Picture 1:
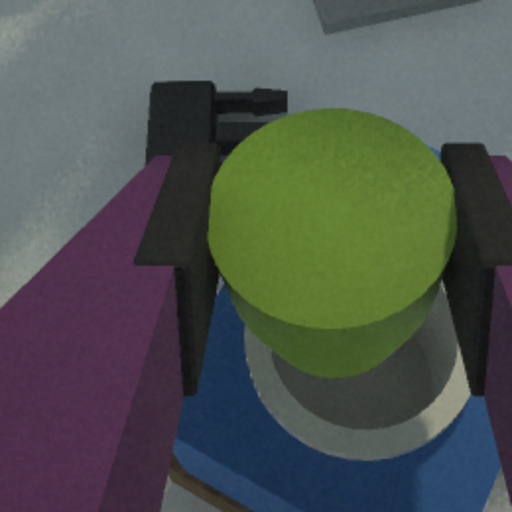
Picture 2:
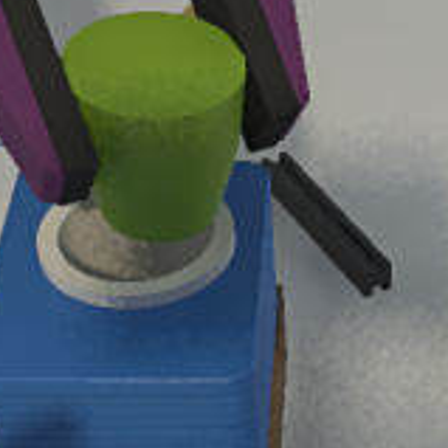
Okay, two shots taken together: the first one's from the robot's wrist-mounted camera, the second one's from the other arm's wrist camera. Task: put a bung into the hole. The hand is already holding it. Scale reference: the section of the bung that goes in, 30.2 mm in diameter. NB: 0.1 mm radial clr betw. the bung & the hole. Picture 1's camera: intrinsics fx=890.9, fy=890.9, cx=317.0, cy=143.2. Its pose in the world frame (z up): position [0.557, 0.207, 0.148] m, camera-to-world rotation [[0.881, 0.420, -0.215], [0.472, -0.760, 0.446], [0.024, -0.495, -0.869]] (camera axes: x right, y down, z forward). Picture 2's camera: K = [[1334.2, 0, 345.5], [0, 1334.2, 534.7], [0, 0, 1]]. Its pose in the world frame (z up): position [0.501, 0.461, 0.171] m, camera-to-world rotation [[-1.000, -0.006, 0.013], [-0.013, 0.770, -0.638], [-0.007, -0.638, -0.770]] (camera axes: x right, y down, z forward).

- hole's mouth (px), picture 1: x=363, y=332
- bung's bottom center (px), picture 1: x=334, y=306
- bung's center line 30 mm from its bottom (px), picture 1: x=331, y=211
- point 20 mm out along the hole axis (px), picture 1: x=373, y=288
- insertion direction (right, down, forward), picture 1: [-0.02, 0.49, 0.87]
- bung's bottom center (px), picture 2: x=159, y=203
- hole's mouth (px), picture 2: x=135, y=231
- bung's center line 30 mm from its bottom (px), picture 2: x=153, y=64
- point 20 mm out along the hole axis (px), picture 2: x=121, y=142
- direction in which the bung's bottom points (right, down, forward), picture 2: [-0.08, 0.61, 0.79]
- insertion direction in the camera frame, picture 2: [0.01, 0.64, 0.77]
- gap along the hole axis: 6.3 mm
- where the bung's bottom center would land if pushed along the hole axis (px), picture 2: x=162, y=230
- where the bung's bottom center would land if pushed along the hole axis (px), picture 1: x=333, y=319
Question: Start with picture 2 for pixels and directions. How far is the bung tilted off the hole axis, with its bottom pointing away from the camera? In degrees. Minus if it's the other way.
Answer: 3
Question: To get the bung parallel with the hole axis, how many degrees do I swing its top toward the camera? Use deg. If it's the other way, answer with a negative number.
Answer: -3
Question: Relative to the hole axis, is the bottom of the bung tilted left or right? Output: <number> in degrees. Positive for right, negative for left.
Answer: -4
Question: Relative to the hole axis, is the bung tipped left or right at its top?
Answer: right
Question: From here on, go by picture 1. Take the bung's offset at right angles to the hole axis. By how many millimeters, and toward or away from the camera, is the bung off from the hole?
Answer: 1.2 mm away from the camera.
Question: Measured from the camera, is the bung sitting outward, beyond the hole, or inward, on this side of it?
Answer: Outward
